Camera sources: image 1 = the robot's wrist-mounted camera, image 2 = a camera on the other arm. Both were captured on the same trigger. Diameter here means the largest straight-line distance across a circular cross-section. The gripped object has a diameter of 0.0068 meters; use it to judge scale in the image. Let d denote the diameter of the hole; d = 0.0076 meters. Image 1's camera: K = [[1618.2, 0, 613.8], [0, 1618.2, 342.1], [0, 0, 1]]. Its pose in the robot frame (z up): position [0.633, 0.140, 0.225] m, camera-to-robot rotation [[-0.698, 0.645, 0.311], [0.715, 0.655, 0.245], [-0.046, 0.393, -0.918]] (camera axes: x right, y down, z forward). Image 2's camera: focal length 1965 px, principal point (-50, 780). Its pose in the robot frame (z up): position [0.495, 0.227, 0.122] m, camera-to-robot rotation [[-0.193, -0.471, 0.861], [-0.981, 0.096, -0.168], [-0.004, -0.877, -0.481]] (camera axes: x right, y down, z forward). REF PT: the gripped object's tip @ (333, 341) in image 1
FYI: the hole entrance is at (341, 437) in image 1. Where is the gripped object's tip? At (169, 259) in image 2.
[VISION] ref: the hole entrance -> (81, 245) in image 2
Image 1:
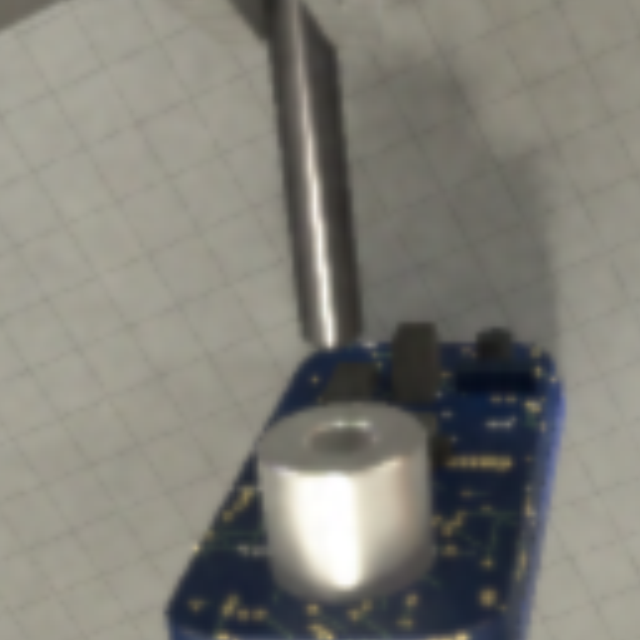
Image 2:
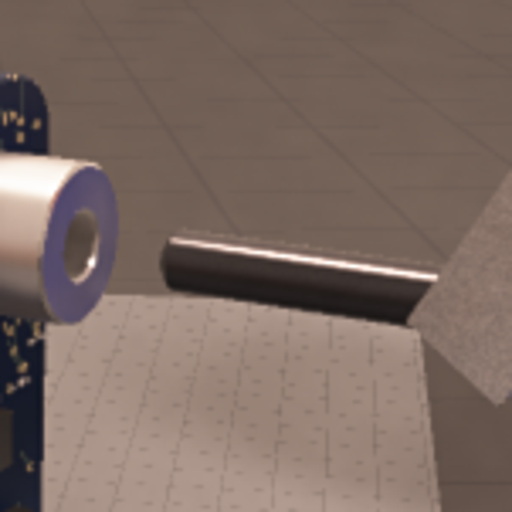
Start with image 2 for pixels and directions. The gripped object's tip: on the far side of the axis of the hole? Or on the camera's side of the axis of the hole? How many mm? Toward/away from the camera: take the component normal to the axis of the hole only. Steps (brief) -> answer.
Image 2: tip at (169, 259), hole at (81, 245)
Image 1: tip at (333, 341), hole at (341, 437)
Let g be the gap along the axis, d the offset away from image 2's camera, and s the offset downward in image 2
s ≈ 0.1 mm
In image 2 it looks 10.0 mm out along the axis: 0.88 g + 0.47 d = 10.0
In image 1 it looks 0.3 mm across the axis (right is positive): -0.87 d + 0.49 s = 0.3
Solving: g = 11.5 mm, d = -0.3 mm
So: camera's side, 0.3 mm

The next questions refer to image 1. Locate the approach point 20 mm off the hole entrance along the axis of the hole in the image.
(323, 266)

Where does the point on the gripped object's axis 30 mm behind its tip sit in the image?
(304, 65)

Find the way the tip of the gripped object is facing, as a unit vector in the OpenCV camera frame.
[0.03, 0.92, 0.39]

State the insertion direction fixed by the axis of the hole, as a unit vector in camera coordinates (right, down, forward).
[0.03, 0.92, 0.39]

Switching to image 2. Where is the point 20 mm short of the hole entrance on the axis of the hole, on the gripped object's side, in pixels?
(239, 268)

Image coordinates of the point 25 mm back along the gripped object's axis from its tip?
(379, 289)

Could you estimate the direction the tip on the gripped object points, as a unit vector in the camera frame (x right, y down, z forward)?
[-0.84, -0.26, 0.48]

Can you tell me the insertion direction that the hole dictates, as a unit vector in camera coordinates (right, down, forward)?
[-0.84, -0.26, 0.48]

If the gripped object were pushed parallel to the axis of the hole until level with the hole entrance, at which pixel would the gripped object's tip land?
(80, 246)

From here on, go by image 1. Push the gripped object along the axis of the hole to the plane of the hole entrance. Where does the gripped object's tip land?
(343, 437)
